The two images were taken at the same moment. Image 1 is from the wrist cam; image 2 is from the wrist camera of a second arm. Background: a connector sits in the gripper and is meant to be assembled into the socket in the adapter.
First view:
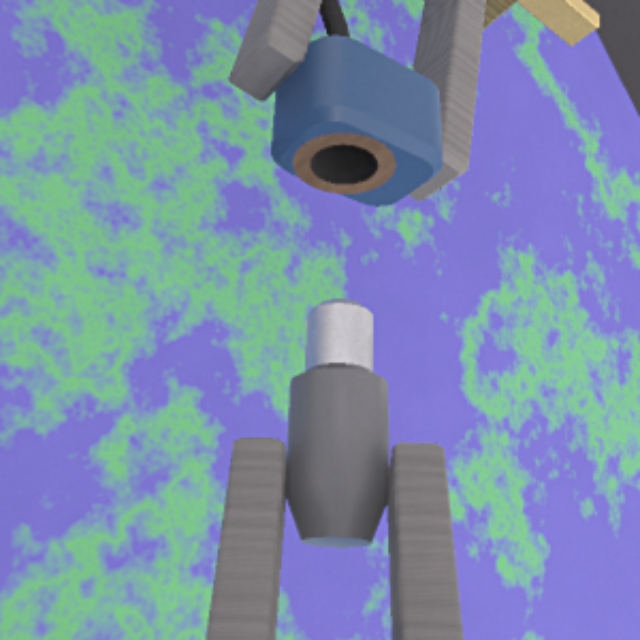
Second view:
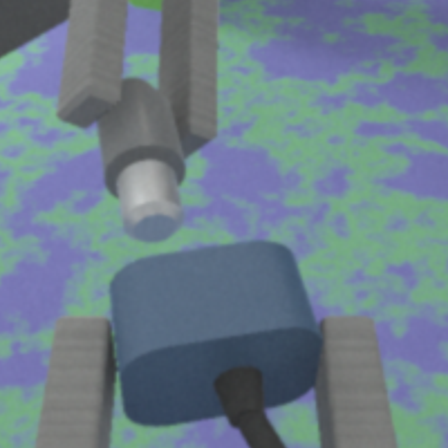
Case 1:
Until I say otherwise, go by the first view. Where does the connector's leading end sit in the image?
[340, 308]

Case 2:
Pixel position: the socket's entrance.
[344, 165]

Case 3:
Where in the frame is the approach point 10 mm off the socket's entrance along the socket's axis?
[342, 214]

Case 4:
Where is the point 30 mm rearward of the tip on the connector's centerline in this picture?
[337, 483]

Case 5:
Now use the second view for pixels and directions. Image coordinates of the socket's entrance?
[215, 284]

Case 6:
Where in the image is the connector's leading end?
[155, 228]

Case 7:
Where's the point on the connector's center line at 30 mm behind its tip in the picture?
[135, 122]

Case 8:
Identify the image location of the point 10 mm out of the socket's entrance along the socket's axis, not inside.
[203, 236]

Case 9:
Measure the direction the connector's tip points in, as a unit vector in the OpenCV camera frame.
[0.19, 0.66, -0.73]

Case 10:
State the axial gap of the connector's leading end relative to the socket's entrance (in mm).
21.7 mm

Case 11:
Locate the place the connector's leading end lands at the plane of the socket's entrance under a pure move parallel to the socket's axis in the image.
[173, 328]

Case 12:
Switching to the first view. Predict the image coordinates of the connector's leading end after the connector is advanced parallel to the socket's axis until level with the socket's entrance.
[342, 204]

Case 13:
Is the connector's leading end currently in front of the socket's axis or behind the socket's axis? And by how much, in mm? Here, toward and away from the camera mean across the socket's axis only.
behind, 12.3 mm

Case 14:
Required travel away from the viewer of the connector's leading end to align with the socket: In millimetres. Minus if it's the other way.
-12.3

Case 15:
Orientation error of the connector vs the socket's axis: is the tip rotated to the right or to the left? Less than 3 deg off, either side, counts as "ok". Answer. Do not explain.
ok

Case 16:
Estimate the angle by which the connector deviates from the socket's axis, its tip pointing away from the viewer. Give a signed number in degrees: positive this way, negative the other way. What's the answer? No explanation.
0.0

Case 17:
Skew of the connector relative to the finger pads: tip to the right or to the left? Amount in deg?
left, 0.4 deg

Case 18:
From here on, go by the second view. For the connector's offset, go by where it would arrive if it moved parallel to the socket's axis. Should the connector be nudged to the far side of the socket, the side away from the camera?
No

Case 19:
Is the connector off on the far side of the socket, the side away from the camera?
Yes
